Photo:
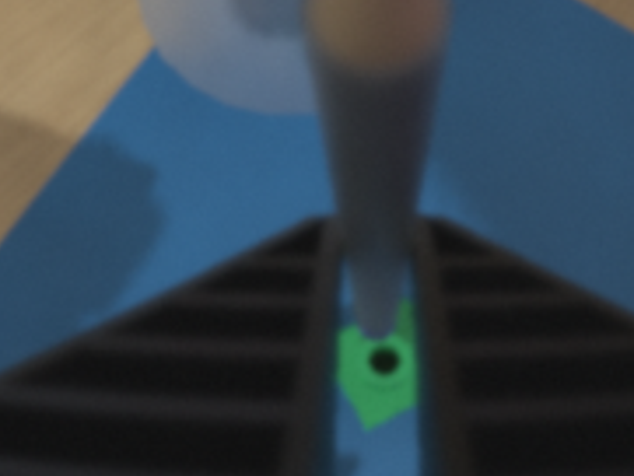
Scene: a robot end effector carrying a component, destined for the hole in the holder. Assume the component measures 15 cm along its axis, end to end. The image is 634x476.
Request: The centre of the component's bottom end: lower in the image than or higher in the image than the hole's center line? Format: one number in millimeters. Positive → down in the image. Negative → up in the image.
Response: -3.0
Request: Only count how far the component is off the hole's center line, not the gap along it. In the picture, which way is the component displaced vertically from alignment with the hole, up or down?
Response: Up
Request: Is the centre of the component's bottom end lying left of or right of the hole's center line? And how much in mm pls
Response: Left, 1.9 mm
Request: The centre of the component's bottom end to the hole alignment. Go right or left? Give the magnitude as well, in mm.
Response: Right, 1.9 mm
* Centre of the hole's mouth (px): (384, 360)
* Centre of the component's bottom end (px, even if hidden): (376, 322)
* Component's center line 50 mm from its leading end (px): (376, 284)
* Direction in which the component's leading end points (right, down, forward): [0.01, 0.42, 0.91]
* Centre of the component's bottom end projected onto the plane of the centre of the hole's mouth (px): (376, 348)
